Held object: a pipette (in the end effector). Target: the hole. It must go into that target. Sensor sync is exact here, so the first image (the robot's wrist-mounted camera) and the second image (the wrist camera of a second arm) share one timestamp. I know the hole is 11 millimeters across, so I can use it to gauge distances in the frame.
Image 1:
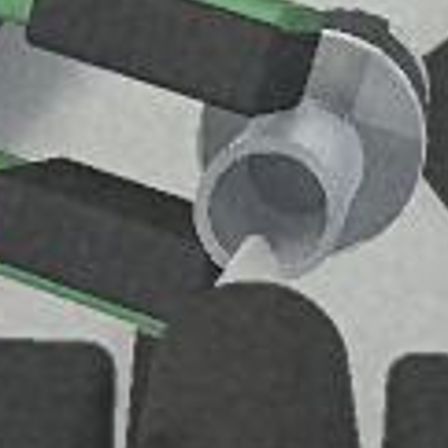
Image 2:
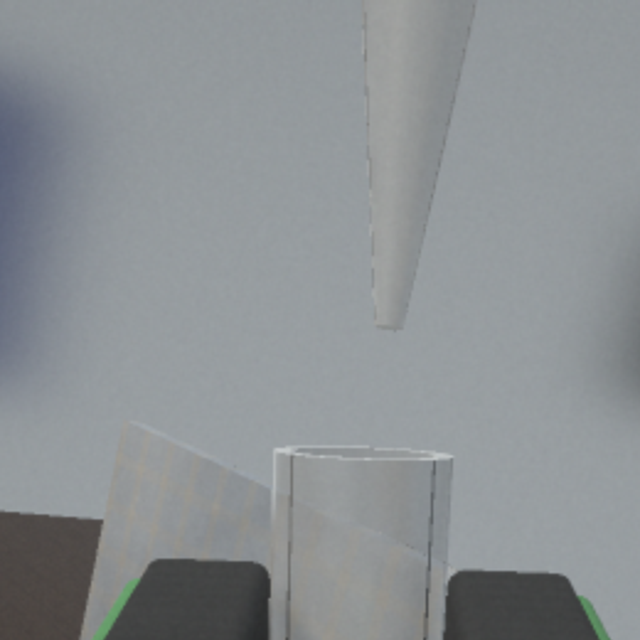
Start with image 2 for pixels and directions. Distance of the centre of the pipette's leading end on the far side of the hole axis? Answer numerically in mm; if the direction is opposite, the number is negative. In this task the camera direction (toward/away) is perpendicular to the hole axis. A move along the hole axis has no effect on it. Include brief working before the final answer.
Leading end at [388, 327], hole at [363, 452]
Gap along the axis ≈ 9.3 mm
Pushed straight in, it lands at [383, 453]
Its miss has a component of 0.3 px further from the camera
Scale that way ≈ 0.91 px/mm
Offset = 0.3 / 0.91 = 0.3 mm
Answer: 0.3

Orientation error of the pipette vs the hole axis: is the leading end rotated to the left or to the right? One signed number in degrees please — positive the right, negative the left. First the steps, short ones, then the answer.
Leading end at [388, 327]
20 mm back along its center line: [414, 49]
If it were straight, that would be at [401, 36]
The difference has a component of 14.4 px to the right
At about 13.98 px/mm, that's 14.4 / 13.98 = 1.0 mm
Its back end leans asin(1.0 / 20) = 3° that way, so its leading end points to the left
Answer: -3

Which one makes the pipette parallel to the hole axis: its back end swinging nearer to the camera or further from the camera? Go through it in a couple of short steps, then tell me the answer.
If it were straight, the pipette would be seen about 93° from end-on
It's seen about 99° from end-on
Its back end leans 99 - 93 = 6° further from the camera, so its leading end points nearer to the camera
Answer: Nearer

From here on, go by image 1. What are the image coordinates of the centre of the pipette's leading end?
[255, 246]

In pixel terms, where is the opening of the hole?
[267, 211]

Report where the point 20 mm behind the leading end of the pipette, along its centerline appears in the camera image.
[253, 317]

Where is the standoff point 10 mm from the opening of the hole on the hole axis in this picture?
[255, 230]

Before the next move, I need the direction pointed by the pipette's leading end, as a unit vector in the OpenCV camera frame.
[0.02, -0.33, 0.95]

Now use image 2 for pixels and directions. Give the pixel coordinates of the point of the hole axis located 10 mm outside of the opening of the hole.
[368, 316]

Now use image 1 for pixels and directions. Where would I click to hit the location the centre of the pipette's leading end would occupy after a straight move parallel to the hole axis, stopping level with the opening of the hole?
[266, 228]

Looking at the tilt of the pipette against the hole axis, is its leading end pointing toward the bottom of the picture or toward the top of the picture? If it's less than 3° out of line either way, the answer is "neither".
Up

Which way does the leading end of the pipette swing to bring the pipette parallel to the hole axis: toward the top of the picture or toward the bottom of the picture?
Down
